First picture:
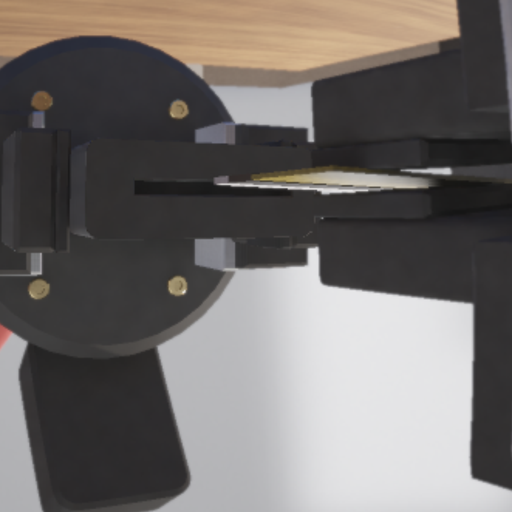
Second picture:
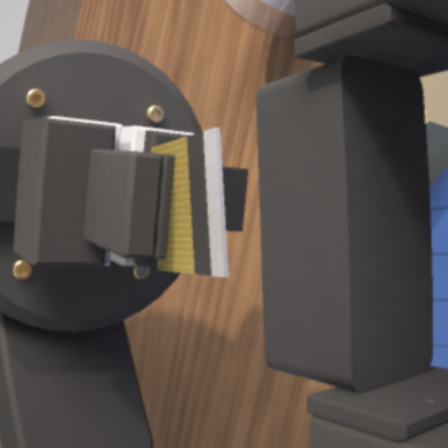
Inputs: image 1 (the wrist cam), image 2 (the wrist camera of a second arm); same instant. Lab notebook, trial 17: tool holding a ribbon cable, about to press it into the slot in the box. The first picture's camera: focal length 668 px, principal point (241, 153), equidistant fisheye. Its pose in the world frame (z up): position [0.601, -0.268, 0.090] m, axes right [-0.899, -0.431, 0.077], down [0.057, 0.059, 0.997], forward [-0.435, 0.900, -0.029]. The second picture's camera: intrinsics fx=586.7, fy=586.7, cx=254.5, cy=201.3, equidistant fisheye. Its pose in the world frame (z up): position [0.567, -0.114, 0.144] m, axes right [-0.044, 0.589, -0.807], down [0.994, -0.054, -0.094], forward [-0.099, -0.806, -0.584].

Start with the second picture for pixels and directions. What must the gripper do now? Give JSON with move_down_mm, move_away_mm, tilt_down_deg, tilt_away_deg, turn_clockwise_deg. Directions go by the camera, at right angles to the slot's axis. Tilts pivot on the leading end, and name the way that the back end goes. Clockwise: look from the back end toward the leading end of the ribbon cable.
{"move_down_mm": 2.9, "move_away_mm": 0.0, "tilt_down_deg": 0, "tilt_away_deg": 0, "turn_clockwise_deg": -2}

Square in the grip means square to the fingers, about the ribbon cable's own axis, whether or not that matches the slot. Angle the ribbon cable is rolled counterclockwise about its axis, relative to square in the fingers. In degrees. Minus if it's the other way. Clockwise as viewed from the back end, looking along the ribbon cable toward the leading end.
-5
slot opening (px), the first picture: (217, 188)
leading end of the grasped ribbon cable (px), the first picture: (303, 186)
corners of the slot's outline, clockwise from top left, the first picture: (135, 179), (291, 182), (291, 196), (135, 193)
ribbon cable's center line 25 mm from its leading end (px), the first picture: (437, 176)
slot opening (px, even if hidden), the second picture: (305, 214)
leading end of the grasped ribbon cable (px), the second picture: (221, 201)
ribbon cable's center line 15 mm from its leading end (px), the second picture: (179, 206)
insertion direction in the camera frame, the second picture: [0.58, -0.06, -0.81]
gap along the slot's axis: 21 mm
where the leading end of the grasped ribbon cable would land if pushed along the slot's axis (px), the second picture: (303, 193)
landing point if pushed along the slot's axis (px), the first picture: (234, 189)

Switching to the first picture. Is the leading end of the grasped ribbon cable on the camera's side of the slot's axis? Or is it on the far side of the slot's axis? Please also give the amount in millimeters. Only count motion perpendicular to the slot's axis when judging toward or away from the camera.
far side, 3 mm

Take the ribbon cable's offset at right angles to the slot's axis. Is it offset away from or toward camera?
Away
